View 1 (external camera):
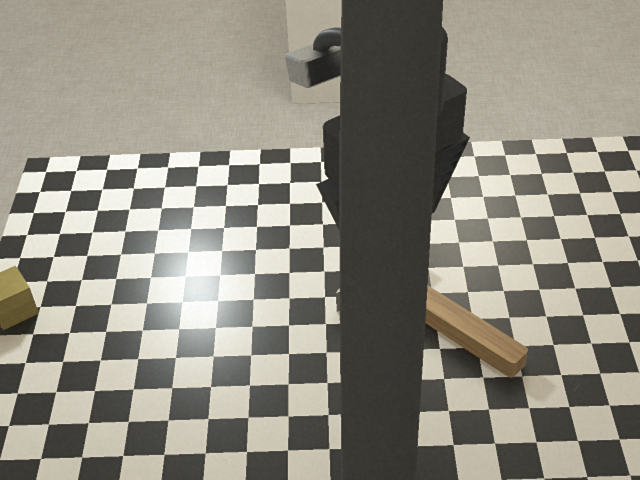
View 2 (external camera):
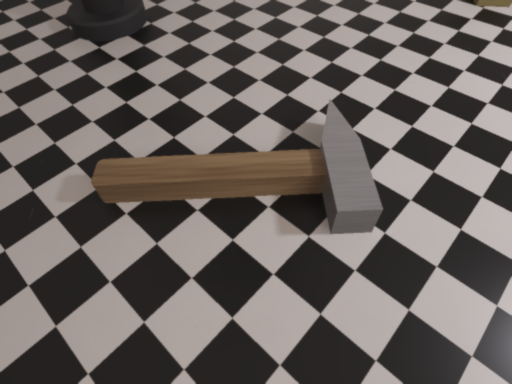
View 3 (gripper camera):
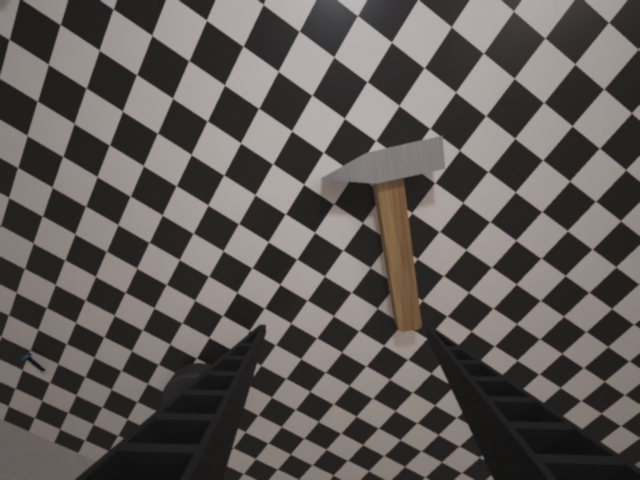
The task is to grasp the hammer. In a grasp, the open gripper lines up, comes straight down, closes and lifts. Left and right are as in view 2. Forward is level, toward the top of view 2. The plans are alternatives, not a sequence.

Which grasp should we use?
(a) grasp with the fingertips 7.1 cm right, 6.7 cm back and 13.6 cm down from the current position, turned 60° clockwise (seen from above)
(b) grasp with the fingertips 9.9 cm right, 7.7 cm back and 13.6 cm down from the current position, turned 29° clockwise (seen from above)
(a)

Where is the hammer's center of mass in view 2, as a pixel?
(330, 171)

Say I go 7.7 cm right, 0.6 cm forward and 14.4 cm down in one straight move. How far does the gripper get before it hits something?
About 14.3 cm
